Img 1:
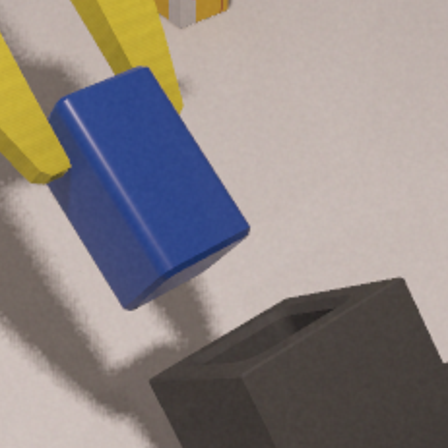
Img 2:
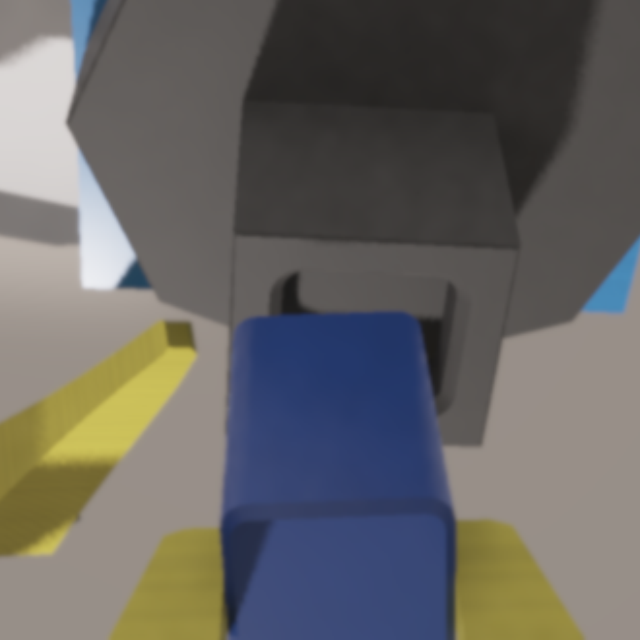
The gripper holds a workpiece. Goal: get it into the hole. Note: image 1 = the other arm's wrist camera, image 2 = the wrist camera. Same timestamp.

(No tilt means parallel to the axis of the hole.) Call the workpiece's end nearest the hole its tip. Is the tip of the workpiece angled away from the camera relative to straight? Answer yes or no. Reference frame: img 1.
no
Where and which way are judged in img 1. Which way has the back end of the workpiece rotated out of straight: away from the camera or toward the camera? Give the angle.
Away from the camera, 11°
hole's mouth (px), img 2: (364, 347)
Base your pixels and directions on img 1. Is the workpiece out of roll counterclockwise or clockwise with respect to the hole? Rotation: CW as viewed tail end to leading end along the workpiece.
counterclockwise
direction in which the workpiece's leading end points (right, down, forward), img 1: [0.51, 0.85, -0.09]
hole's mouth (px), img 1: (266, 331)
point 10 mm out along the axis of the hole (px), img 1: (239, 277)
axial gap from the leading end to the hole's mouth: 13.9 mm
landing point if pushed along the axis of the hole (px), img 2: (327, 305)
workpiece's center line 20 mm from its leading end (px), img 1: (126, 175)
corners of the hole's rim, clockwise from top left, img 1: (189, 362), (279, 309), (349, 297), (250, 357)
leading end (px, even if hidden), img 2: (329, 389)
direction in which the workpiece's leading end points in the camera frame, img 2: [0.00, -0.39, 0.92]
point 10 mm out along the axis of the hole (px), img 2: (368, 408)
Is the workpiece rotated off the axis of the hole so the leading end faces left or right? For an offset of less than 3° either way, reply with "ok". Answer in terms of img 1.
right
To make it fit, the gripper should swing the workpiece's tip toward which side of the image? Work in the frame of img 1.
Left
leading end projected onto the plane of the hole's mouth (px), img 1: (224, 347)
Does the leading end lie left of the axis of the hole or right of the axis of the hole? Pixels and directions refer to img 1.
left
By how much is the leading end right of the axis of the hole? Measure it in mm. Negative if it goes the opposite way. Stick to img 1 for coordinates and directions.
-7.3
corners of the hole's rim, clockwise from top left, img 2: (283, 277), (461, 285), (440, 413), (274, 405)
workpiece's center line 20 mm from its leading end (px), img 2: (335, 504)
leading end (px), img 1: (188, 274)
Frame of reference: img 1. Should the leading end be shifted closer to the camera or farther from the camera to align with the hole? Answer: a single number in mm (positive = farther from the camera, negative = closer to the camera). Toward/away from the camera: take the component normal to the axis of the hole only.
-3.2
